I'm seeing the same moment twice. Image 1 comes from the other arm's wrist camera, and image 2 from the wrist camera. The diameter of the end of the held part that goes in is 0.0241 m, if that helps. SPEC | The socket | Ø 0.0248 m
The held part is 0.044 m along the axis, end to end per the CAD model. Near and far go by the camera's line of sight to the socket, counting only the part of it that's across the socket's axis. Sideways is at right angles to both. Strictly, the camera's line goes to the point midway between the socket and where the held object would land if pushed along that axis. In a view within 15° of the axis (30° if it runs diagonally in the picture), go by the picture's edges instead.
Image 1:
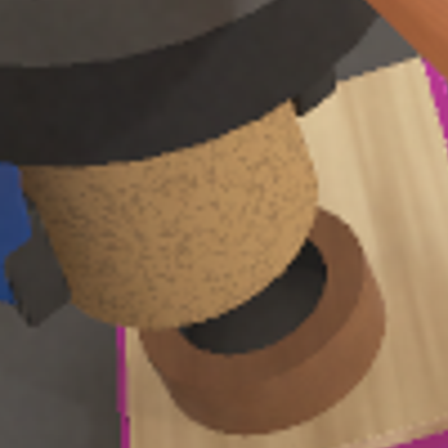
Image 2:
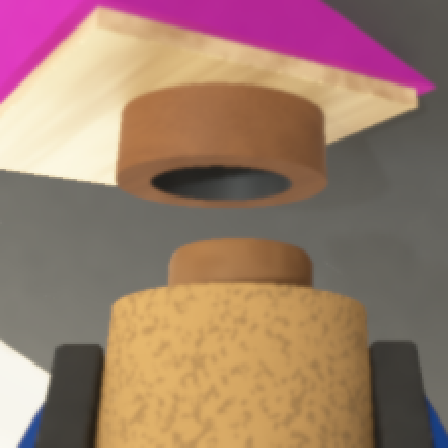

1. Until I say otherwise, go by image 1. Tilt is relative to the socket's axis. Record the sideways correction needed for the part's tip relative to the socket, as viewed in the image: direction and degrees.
Right, 2.0°
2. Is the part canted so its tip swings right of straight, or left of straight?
Left
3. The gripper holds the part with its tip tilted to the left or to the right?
The tip is tilted to the left.
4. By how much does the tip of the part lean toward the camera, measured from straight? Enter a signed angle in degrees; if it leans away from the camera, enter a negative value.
-5.0°
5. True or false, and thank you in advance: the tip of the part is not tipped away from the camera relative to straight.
False
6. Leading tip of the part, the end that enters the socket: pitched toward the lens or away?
Away
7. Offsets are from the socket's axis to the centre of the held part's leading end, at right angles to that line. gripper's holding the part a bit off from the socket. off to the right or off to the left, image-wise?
to the left
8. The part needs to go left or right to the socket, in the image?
Right
